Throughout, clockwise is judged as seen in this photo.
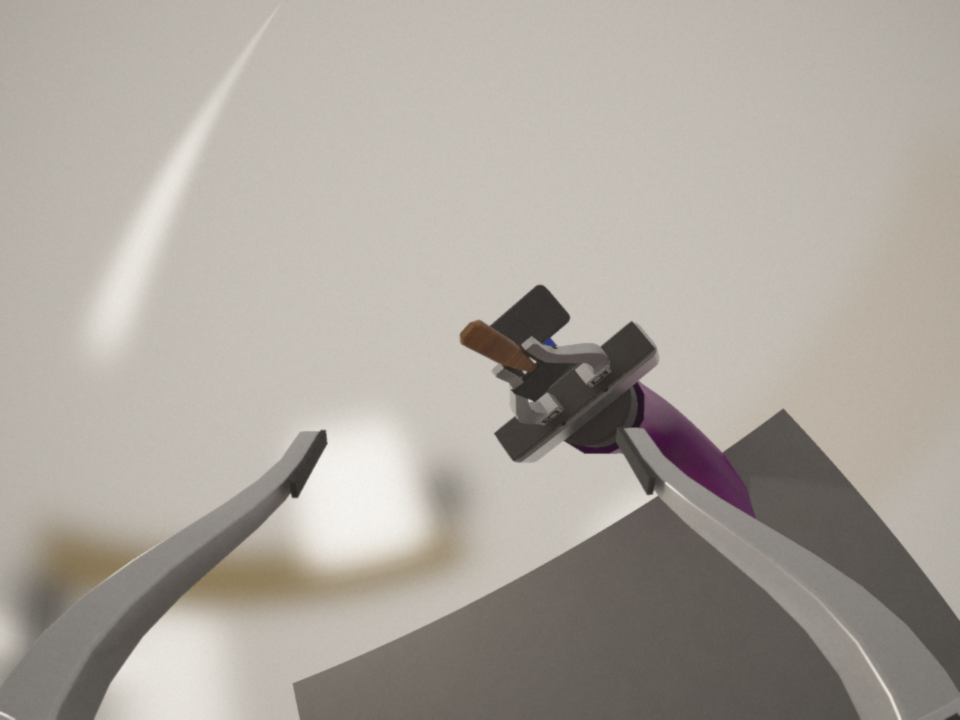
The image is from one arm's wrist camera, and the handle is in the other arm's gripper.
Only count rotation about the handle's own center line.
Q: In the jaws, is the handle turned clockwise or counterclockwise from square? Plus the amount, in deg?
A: Counterclockwise, 8°
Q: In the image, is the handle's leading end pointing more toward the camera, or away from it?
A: Toward
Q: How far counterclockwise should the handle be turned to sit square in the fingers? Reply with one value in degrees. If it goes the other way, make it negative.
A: -8
